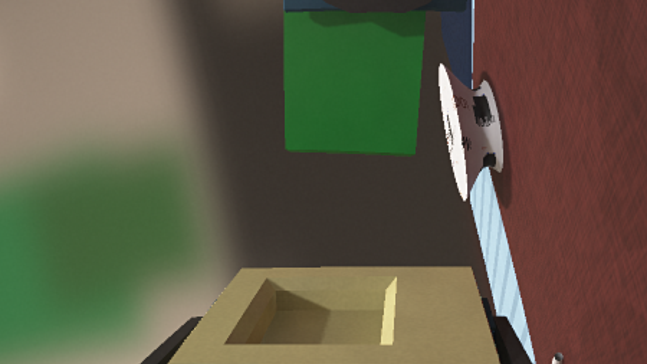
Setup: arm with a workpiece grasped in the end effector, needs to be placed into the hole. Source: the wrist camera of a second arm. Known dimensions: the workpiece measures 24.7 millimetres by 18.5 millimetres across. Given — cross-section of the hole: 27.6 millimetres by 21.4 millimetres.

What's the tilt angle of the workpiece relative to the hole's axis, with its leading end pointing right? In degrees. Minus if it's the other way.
-2
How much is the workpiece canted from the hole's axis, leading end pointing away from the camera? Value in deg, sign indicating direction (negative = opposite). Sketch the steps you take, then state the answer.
If it were straight, the workpiece would be seen about 85° from end-on
It's seen about 72° from end-on
Its rear end leans 85 - 72 = 13° toward the camera, so its leading end points away from the camera
So: 13
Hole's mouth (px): [320, 306]
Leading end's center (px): [355, 128]
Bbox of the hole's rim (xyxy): [239, 279, 385, 339]
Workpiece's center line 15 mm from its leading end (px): [359, 37]
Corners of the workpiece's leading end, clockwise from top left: [311, 107], [409, 110], [410, 156], [290, 151]
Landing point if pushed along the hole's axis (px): [360, 301]
